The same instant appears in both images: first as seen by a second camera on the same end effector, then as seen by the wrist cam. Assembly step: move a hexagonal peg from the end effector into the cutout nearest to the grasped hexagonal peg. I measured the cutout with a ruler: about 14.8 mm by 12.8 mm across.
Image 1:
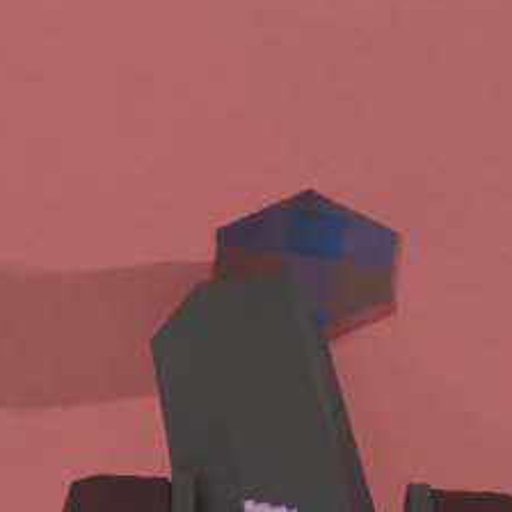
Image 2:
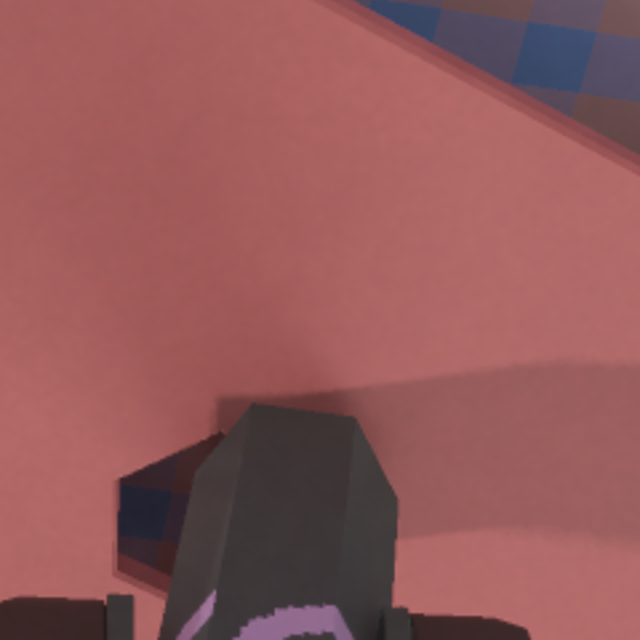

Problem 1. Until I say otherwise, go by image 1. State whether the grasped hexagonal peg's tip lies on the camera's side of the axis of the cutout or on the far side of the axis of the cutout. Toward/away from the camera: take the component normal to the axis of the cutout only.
Far side

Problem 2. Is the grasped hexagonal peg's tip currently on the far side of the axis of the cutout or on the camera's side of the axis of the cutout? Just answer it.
Far side

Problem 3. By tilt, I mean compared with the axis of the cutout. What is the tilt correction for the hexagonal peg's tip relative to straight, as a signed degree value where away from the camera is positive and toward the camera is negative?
+6°

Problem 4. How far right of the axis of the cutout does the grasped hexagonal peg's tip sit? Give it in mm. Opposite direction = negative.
-5.0

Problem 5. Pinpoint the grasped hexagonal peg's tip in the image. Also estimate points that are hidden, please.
(237, 335)

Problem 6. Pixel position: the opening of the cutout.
(305, 276)

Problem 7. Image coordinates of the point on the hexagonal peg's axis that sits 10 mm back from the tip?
(262, 445)

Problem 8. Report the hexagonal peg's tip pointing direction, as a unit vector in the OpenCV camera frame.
[-0.14, -0.54, 0.83]

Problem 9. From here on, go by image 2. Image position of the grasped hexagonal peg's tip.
(296, 486)

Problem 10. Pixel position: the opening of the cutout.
(218, 529)

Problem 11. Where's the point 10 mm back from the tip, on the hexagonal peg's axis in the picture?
(282, 584)

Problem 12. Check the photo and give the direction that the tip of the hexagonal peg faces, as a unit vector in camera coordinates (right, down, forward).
[0.17, -0.31, 0.94]

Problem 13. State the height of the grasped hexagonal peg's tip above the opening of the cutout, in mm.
1.2

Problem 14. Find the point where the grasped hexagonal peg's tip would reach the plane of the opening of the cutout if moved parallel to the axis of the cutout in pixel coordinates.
(295, 473)

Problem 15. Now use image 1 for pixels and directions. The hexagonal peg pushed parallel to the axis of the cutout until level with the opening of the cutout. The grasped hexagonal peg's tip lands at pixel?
(237, 323)

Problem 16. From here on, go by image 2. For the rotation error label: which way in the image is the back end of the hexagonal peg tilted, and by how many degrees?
Left, 9°

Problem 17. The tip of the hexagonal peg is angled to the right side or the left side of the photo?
It is angled to the right side.
